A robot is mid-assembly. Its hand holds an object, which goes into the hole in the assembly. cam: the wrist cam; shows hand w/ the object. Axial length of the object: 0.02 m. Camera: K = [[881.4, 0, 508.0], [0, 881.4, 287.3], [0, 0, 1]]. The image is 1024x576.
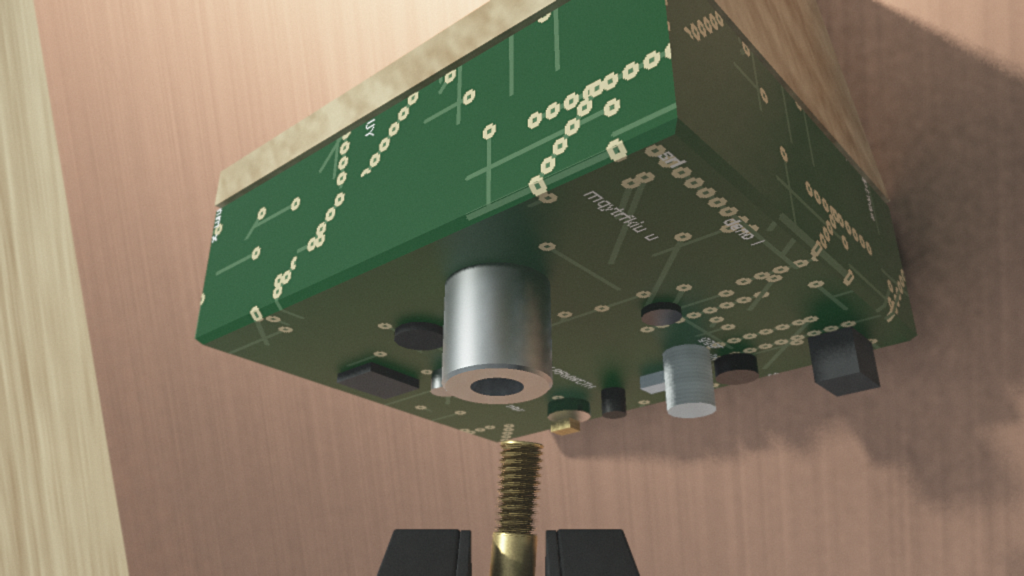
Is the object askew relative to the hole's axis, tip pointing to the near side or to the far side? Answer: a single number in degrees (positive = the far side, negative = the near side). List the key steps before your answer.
If it were straight, the object would be seen about 74° from end-on
It's seen about 84° from end-on
Its back end leans 84 - 74 = 10° to the far side, so its tip points to the near side
Answer: -10
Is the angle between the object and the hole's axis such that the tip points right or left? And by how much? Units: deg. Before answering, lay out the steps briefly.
Tip at (522, 443)
10 mm back along its center line: (515, 537)
If it were straight, that would be at (522, 535)
The difference has a component of 7.7 px left
At about 9.42 px/mm, that's 7.7 / 9.42 = 0.8 mm
Its back end leans asin(0.8 / 10) = 5° that way, so its tip points right
Answer: 5 degrees right
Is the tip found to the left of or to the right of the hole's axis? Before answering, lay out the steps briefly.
Tip at (522, 443), hole at (497, 387)
Gap along the axis ≈ 6.5 mm
Pushed straight in, it lands at (521, 387)
Its miss has a component of 24.7 px right
Scale that way ≈ 8.81 px/mm
Offset = 24.7 / 8.81 = 2.8 mm
Answer: Right
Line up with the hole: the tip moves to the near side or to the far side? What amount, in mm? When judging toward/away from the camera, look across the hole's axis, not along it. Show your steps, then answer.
Tip at (522, 443), hole at (497, 387)
Gap along the axis ≈ 6.5 mm
Pushed straight in, it lands at (521, 387)
Its miss has a component of 0.2 px to the far side
Scale that way ≈ 3.02 px/mm
Offset = 0.2 / 3.02 = 0.1 mm
Answer: 0.1 mm to the near side
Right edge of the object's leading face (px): (544, 445)
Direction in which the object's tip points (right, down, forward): [0.08, -0.96, 0.28]
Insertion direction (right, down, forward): [0.00, -0.90, 0.44]
